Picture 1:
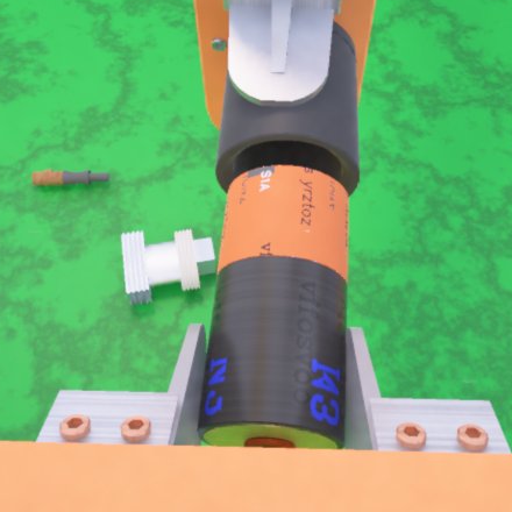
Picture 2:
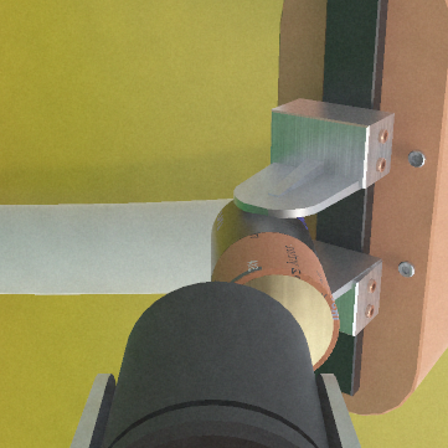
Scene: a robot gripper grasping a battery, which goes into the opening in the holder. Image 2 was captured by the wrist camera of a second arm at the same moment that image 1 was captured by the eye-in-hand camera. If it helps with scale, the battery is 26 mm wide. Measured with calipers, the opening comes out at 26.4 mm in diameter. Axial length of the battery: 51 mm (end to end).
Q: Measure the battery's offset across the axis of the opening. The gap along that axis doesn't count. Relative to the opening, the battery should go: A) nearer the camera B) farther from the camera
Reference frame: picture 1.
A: B
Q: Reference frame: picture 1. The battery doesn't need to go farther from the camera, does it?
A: Yes, it does.
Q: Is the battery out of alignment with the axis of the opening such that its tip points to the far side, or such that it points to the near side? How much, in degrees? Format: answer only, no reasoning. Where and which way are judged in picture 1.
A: near side, 1°
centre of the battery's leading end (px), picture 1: [288, 198]
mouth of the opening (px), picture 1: [287, 178]
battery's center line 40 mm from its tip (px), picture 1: [274, 385]
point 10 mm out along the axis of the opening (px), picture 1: [285, 214]
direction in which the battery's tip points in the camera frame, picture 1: [0.07, -0.82, 0.56]
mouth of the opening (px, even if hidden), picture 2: [217, 364]
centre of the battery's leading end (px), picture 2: [275, 328]
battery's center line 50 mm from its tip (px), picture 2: [259, 237]
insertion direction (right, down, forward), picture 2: [-0.01, 0.30, -0.95]
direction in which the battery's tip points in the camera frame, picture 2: [0.01, 0.28, -0.96]
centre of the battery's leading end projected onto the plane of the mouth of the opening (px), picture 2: [279, 363]
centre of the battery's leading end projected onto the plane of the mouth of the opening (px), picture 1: [290, 149]
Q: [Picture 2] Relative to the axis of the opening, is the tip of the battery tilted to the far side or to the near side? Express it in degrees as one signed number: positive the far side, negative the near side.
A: -1
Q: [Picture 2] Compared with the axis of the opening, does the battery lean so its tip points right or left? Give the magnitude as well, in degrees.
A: right, 1°
